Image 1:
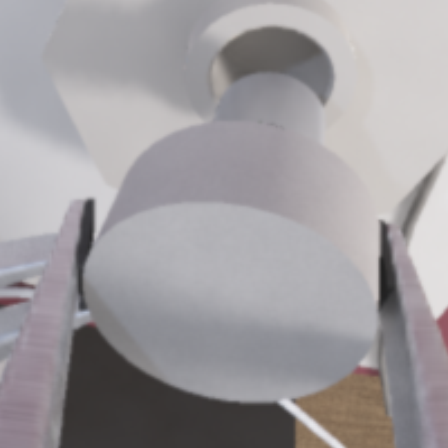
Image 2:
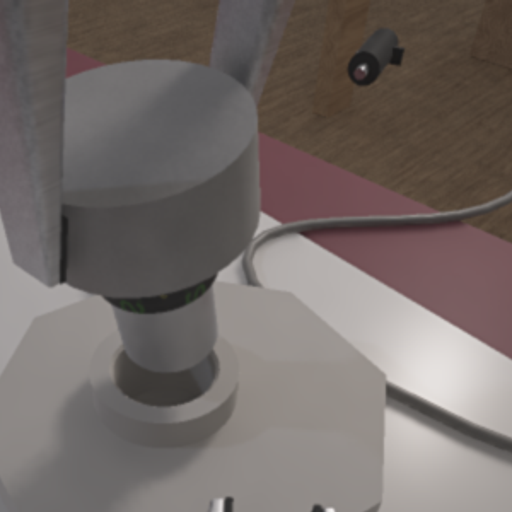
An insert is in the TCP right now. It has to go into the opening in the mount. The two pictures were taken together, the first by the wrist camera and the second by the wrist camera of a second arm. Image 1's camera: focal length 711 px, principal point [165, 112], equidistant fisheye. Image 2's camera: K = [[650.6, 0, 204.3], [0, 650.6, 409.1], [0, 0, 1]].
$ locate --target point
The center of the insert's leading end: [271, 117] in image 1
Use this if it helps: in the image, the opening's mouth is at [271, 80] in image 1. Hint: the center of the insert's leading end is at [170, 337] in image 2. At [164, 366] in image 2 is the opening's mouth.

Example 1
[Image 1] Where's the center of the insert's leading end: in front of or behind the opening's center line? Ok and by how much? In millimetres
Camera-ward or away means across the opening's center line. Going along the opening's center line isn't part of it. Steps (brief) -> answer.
Image 1: tip at [271, 117], opening at [271, 80]
Image 2: tip at [170, 337], opening at [164, 366]
Let g be the gap along the axis, d the offset away from image 1's camera, and s the offset to the right in image 1
s ≈ -0.3 mm
In image 1 it looks 8.3 mm out along the axis: 0.56 g + 0.83 d = 8.3
In image 2 it looks 7.4 mm out along the axis: 0.71 g - 0.32 d + 0.63 s = 7.4
Solving: g = 11.7 mm, d = 2.1 mm
Answer: behind, 2.1 mm

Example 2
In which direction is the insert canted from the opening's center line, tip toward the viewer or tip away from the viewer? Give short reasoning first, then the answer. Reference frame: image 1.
Tip at [271, 117]
50 mm back along its center line: [235, 279]
If it were straight, that would be at [277, 294]
The difference has a component of 13.6 px toward the viewer
At about 3.7 px/mm, that's 13.6 / 3.7 = 3.7 mm
Its tail end leans asin(3.7 / 50) = 4° that way, so its tip points away from the viewer
Answer: away

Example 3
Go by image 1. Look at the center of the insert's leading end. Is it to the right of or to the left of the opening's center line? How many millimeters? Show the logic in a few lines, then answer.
Tip at [271, 117], opening at [271, 80]
Gap along the axis ≈ 11.6 mm
Pushed straight in, it lands at [270, 88]
Its miss has a component of 1.3 px to the left
Scale that way ≈ 4.23 px/mm
Offset = 1.3 / 4.23 = 0.3 mm
Answer: left, 0.3 mm
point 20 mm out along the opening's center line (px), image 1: [273, 133]
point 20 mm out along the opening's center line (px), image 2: [163, 309]
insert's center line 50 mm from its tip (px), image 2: [135, 166]
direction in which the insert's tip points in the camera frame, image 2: [0.10, 0.58, 0.81]
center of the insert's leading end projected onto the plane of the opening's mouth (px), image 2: [171, 369]

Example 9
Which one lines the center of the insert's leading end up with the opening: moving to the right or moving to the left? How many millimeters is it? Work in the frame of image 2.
left, 1.8 mm

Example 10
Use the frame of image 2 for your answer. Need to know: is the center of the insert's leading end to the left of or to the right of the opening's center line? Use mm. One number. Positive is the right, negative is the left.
1.8
